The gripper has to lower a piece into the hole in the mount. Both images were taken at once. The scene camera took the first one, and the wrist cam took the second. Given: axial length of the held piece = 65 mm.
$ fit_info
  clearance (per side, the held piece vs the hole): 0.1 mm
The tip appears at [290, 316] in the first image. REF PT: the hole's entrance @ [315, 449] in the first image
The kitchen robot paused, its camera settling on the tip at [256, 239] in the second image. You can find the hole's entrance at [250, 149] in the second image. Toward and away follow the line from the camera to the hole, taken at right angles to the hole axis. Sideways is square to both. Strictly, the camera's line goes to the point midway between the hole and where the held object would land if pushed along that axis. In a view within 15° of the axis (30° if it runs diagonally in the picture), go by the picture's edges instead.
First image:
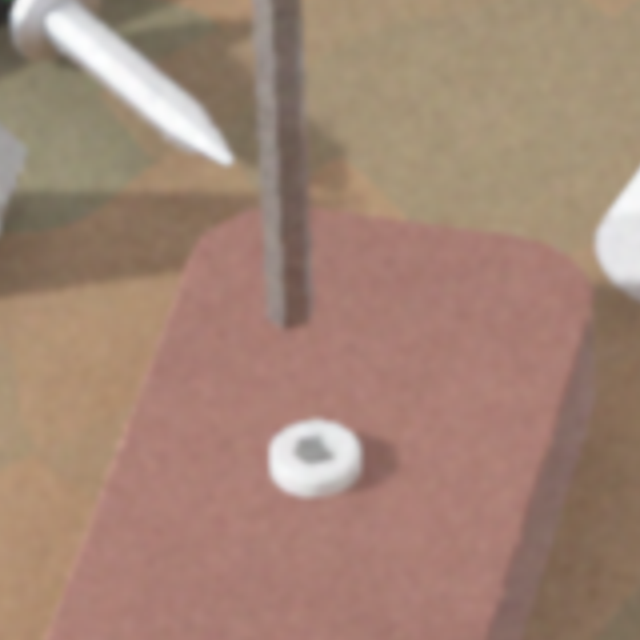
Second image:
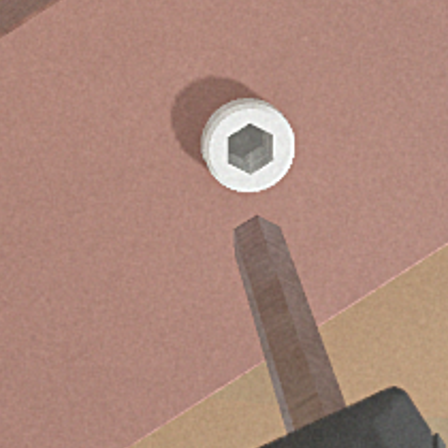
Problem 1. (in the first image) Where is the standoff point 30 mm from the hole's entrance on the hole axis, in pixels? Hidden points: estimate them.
[301, 188]
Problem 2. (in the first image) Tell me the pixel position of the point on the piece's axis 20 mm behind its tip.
[282, 130]
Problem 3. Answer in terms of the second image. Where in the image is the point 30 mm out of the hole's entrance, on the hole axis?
[318, 266]
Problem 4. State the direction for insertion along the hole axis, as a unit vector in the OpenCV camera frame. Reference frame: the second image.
[-0.10, -0.16, 0.98]
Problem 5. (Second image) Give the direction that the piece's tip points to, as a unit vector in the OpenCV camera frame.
[-0.05, -0.19, 0.98]
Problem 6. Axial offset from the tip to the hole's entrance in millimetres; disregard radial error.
12.3 mm
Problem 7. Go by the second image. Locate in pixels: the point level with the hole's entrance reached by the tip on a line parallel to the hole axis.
[233, 193]
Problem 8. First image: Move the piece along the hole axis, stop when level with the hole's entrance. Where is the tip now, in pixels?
[296, 420]
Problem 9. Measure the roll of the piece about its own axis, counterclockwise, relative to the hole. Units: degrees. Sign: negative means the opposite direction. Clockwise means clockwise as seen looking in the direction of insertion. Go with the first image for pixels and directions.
0
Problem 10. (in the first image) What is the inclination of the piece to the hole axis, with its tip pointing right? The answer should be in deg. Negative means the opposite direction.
-1
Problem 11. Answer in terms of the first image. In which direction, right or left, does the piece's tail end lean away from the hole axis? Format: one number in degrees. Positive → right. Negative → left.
1
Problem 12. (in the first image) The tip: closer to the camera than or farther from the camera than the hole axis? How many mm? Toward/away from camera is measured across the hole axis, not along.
3.9 mm farther
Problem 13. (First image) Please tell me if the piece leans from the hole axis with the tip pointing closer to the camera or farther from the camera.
closer
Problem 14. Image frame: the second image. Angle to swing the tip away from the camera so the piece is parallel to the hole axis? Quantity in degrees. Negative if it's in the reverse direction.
0
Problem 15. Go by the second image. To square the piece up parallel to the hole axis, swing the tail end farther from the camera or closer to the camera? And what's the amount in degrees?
0°
